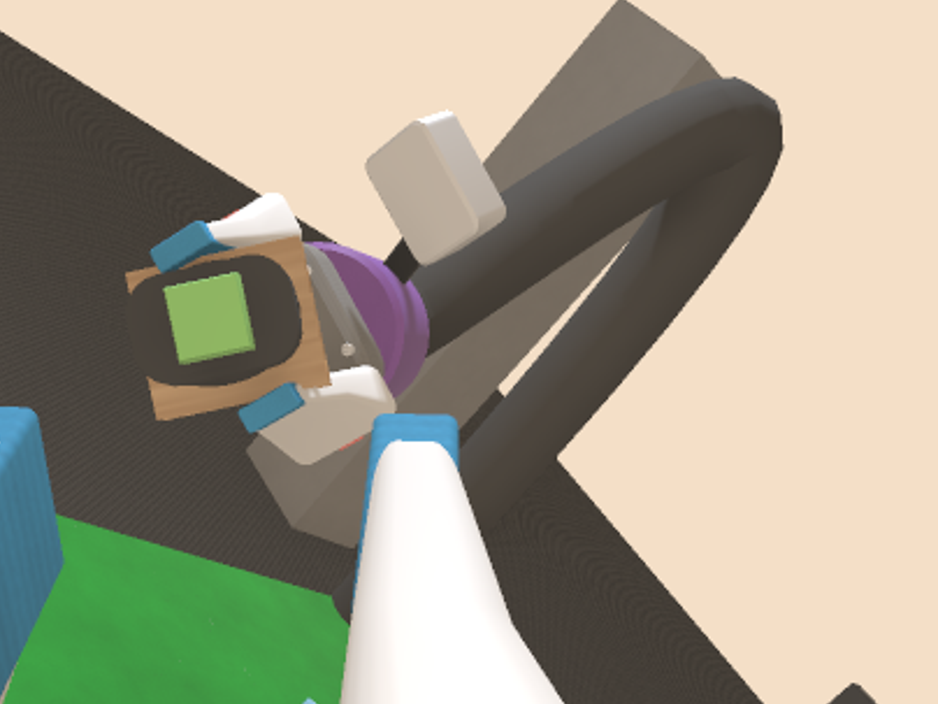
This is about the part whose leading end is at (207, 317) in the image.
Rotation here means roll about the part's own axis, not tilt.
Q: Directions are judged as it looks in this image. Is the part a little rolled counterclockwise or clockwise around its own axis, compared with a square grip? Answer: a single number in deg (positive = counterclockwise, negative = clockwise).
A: -17

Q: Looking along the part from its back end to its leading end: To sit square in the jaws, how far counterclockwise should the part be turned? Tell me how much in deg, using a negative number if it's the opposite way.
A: -17

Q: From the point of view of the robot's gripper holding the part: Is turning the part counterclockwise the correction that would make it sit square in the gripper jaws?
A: No
